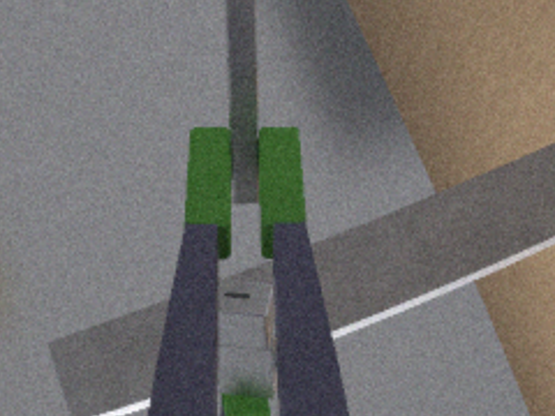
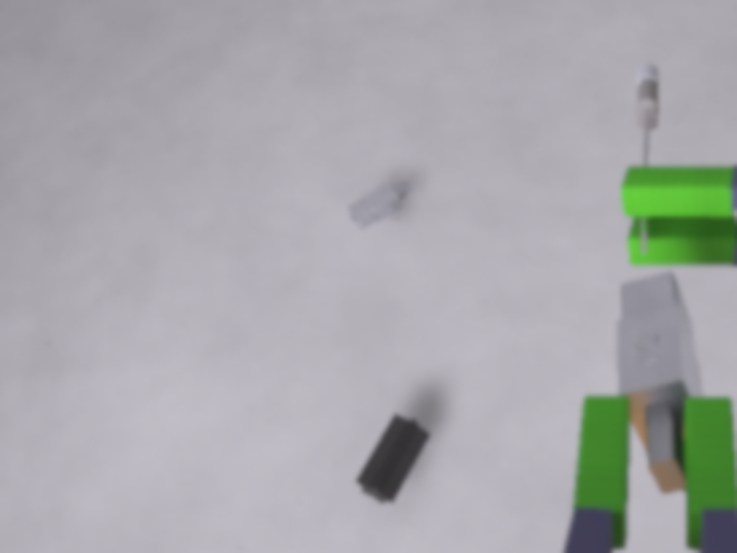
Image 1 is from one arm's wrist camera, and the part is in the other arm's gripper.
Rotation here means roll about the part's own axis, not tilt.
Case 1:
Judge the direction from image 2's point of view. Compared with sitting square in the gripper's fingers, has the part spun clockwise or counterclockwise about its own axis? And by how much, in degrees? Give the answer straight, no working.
Counterclockwise, 17.4°
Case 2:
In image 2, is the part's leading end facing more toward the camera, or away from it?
Away
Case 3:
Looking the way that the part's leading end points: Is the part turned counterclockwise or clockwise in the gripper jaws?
Counterclockwise
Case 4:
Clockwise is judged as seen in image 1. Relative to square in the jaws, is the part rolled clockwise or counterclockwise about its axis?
Clockwise
